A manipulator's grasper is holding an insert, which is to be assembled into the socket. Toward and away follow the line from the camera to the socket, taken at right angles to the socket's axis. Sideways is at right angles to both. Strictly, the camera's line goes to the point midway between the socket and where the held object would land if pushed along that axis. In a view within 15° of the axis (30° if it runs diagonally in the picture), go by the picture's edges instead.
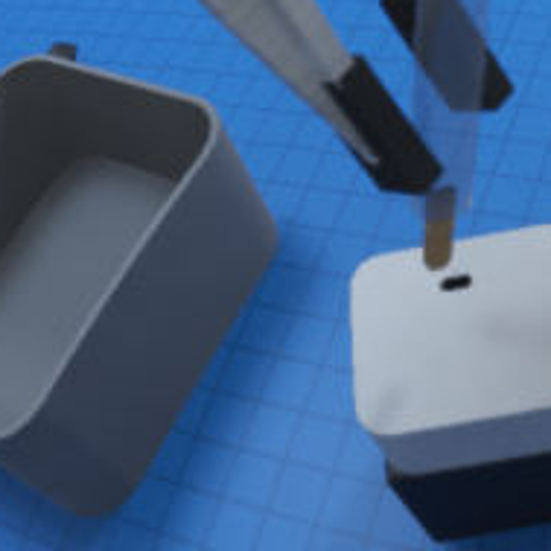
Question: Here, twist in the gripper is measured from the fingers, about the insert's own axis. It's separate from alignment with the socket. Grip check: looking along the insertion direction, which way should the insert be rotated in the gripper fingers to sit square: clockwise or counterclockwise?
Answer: Counterclockwise

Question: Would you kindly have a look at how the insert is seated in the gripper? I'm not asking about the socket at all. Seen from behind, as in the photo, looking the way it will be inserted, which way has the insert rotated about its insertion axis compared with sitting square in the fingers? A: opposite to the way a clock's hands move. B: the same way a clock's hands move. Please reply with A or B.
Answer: B

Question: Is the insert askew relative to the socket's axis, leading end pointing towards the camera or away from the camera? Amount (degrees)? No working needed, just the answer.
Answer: 5 degrees towards

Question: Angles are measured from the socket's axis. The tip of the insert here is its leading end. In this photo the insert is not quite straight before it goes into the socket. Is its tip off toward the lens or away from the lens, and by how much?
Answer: Toward the lens, 5°

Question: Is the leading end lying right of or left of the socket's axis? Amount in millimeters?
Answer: 2.5 mm left

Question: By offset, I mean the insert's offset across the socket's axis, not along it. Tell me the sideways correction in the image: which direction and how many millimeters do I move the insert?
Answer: Right, 2.5 mm

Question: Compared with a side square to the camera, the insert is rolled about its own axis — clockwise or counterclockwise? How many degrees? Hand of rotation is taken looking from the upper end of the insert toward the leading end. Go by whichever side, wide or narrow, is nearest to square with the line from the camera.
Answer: Unclear from this view: somewhere between 1 degree counterclockwise and 30 degrees counterclockwise. A closer look or another angle would help.

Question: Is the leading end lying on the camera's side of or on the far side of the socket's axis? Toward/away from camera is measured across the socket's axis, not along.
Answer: camera's side

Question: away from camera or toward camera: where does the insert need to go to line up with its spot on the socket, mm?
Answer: away from camera, 4.1 mm

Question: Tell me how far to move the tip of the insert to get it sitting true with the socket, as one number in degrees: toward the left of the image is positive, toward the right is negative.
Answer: -16°

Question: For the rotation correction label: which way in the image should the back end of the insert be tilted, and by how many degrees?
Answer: Left, 16°

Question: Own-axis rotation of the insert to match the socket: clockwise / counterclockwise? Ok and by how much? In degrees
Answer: Unclear from this view: probably between 23 degrees clockwise and 6 degrees counterclockwise. I'd look again from closer, or from another side.
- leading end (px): (437, 267)
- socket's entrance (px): (455, 283)
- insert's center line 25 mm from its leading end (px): (441, 173)
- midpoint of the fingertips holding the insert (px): (448, 140)
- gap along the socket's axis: 13.3 mm
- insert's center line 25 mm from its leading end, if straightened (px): (408, 191)
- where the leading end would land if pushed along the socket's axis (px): (450, 301)
